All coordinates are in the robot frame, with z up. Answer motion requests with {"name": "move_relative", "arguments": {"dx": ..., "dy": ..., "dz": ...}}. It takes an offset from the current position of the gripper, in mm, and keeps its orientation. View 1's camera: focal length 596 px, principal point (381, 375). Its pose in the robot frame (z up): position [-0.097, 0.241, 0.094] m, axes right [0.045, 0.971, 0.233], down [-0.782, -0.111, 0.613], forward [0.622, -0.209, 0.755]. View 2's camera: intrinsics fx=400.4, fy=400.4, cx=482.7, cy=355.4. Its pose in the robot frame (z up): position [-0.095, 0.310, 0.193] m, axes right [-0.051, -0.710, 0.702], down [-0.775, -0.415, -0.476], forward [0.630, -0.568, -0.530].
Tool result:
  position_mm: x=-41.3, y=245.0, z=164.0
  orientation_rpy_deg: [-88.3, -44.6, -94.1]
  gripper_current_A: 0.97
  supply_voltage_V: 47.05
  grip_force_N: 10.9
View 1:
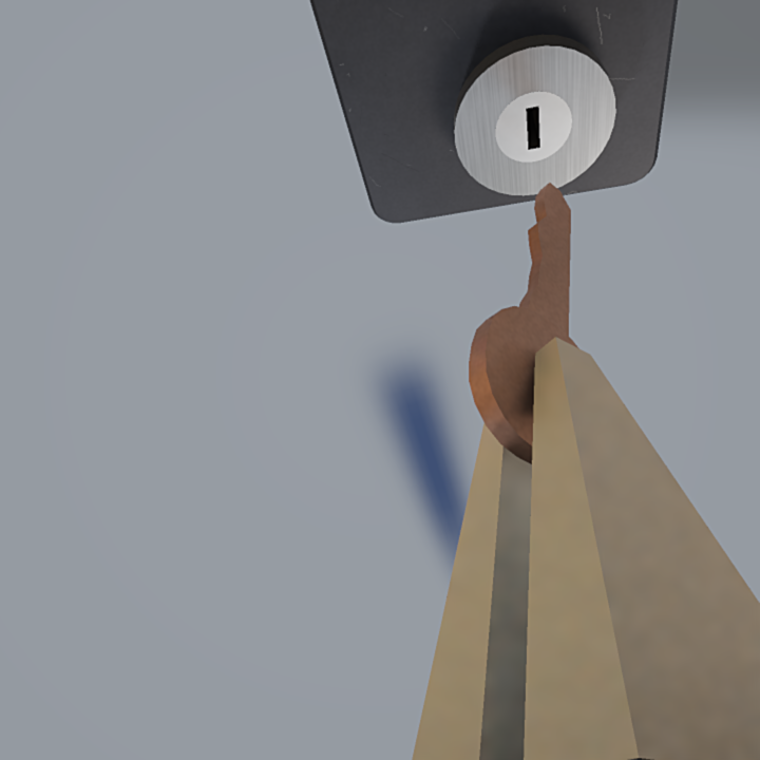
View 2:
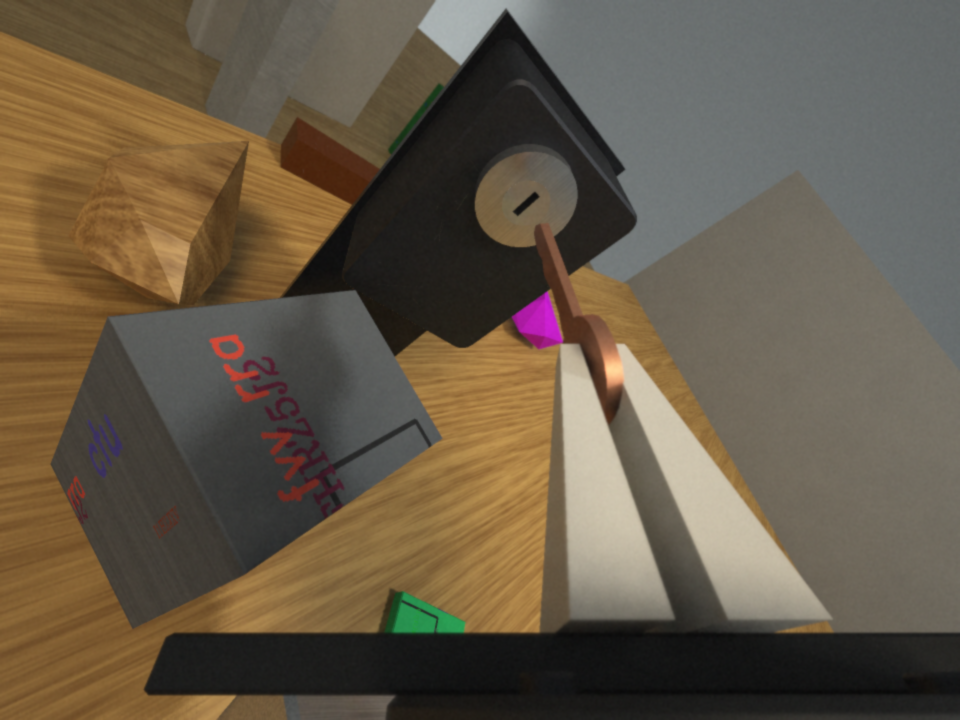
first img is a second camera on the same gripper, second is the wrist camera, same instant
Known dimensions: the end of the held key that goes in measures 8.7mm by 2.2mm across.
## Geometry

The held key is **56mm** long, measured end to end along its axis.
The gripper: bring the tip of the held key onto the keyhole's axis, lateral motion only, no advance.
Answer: {"name": "move_relative", "arguments": {"dx": 0.0, "dy": -1.0, "dz": -2.6}}
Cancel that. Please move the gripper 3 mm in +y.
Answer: {"name": "move_relative", "arguments": {"dx": 0.0, "dy": 3.0, "dz": 0.0}}
